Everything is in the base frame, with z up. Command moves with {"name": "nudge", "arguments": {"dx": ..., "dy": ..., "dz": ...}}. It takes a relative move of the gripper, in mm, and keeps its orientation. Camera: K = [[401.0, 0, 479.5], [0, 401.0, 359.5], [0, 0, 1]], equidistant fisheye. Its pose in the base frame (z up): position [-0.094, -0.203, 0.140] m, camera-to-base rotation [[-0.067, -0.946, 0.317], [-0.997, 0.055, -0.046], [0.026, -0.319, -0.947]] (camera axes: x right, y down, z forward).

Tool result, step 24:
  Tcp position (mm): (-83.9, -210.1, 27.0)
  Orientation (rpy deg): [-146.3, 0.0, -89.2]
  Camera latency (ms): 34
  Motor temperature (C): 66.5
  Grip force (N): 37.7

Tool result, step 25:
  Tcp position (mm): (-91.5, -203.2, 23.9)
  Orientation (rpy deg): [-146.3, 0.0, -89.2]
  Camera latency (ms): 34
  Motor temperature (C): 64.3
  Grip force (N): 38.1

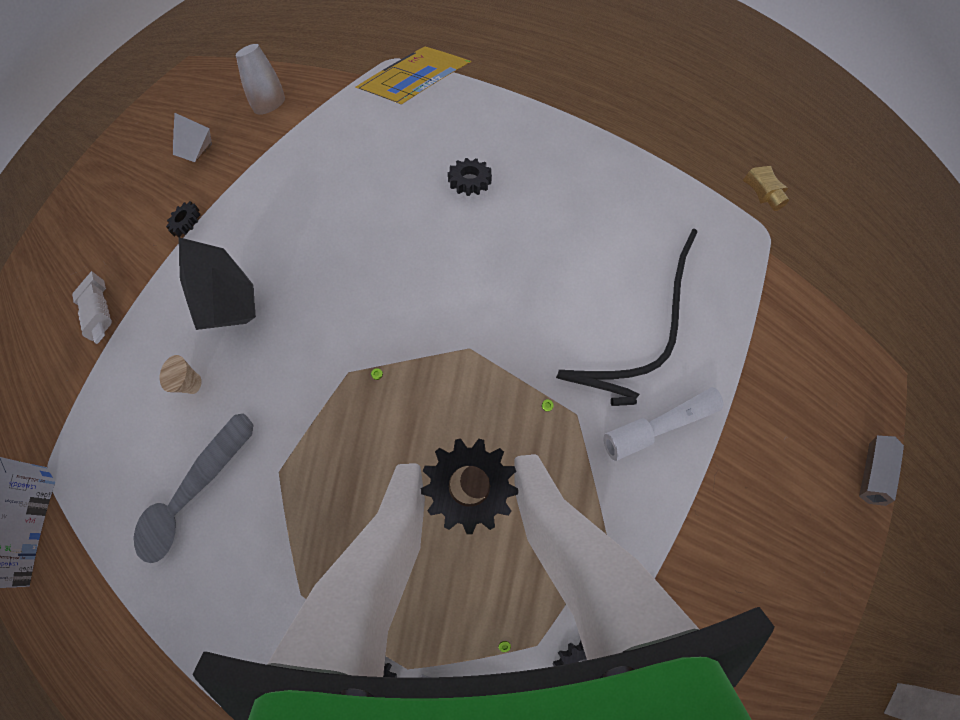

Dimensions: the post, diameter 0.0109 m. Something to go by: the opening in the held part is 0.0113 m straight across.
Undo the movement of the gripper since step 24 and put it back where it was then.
{"name": "nudge", "arguments": {"dx": 7.6, "dy": -6.9, "dz": 3.1}}

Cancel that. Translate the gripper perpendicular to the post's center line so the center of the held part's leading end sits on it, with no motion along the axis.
{"name": "nudge", "arguments": {"dx": 1.1, "dy": -2.6, "dz": 0.0}}
